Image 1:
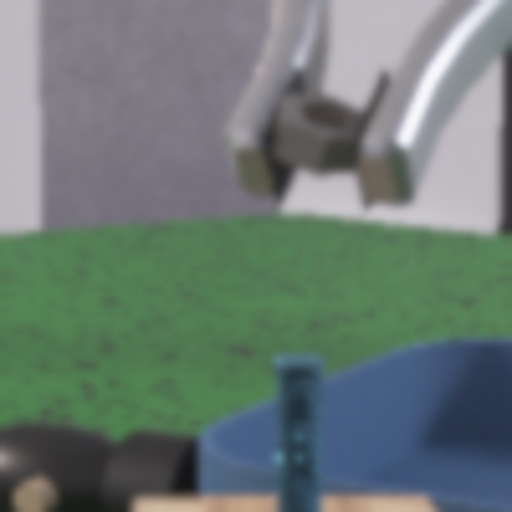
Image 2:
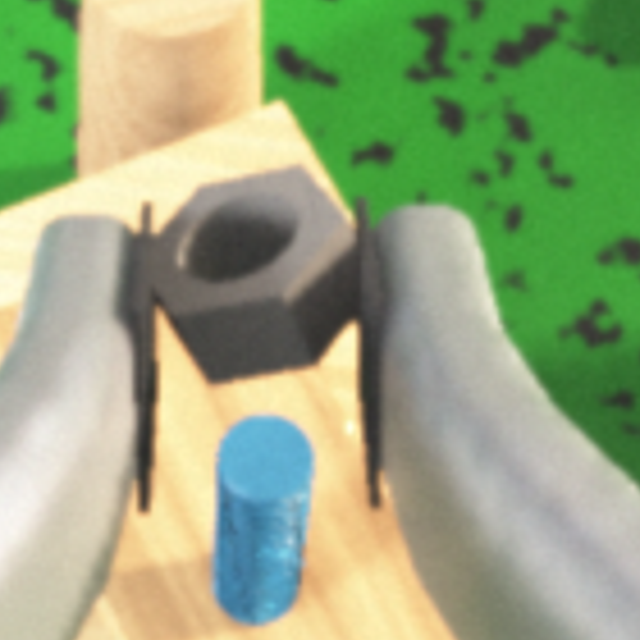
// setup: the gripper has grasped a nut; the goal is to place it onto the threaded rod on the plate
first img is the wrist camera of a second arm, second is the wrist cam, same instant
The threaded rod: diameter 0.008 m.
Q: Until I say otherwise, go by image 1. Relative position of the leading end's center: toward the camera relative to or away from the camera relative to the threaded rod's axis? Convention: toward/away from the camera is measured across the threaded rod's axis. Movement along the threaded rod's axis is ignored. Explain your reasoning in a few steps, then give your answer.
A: Image 1: leading end at (314, 153), threaded rod at (299, 359)
Image 2: leading end at (274, 311), threaded rod at (266, 455)
Let g be the gap along the axis, d the offset away from image 1's camera, and s the offset to the right in image 1
s ≈ 2.2 mm
In image 1 it looks 31.6 mm out along the axis: 0.98 g + 0.19 d = 31.6
In image 2 it looks 9.5 mm out along the axis: 0.43 g - 0.81 d - 0.4 s = 9.5
Solving: g = 31.5 mm, d = 3.9 mm
Answer: Away
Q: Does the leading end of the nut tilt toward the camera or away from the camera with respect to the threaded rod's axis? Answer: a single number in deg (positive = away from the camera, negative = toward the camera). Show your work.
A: If it were straight, the nut would be seen about 87° from end-on
It's seen about 61° from end-on
Its rear end leans 87 - 61 = 26° toward the camera, so its leading end points away from the camera
Answer: +26
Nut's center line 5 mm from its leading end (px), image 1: (322, 125)
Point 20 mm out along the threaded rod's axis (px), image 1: (300, 230)
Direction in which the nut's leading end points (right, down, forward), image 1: [-0.21, 0.80, 0.56]
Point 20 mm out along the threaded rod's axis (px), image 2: (276, 335)
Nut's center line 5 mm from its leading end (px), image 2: (248, 257)
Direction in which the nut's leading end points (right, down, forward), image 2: [0.35, 0.75, 0.56]
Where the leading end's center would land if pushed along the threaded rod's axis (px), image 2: (259, 507)
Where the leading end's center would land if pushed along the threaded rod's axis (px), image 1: (313, 354)
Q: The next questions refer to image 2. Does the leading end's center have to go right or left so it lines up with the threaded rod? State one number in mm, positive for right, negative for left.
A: +0.2
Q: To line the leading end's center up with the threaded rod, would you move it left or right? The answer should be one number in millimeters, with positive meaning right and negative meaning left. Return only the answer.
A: +0.2
